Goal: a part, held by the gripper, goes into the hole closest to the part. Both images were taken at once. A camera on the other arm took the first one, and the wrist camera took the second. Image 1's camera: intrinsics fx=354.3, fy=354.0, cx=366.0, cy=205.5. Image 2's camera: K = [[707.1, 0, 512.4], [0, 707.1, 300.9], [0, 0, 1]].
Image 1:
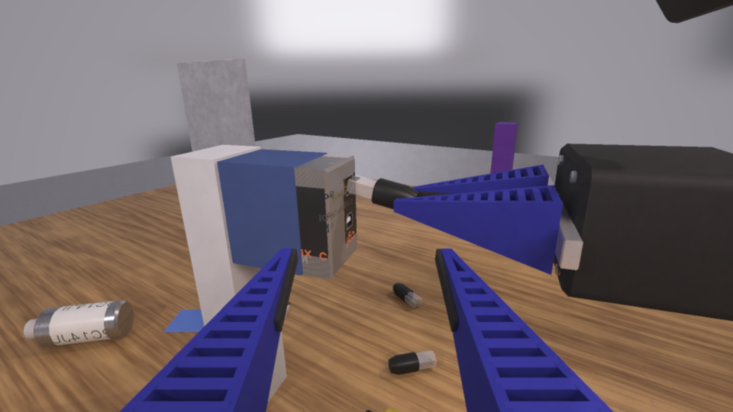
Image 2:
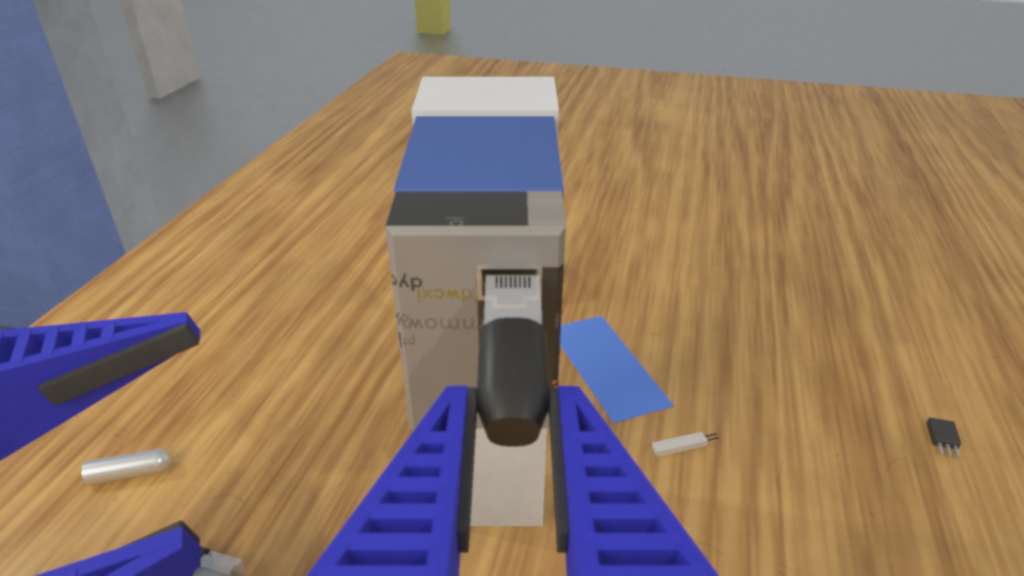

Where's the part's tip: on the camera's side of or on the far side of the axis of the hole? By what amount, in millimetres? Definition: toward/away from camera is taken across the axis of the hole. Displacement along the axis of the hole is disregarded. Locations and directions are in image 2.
0 mm
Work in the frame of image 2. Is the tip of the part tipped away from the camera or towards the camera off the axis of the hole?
towards
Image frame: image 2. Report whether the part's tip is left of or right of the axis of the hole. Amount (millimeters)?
right, 1 mm
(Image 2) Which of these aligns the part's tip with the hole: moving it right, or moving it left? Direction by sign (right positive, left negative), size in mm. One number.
-1
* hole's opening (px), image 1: (348, 183)
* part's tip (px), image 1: (350, 183)
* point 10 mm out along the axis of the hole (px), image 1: (365, 184)
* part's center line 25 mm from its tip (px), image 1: (393, 195)
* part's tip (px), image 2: (512, 285)
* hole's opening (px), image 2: (509, 282)
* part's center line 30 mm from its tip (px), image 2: (512, 398)
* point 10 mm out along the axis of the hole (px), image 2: (509, 309)
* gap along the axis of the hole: 1 mm
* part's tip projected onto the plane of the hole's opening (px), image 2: (512, 282)
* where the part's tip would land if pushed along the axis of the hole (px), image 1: (348, 182)
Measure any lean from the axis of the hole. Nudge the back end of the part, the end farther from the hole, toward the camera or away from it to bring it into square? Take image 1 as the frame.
Toward the camera
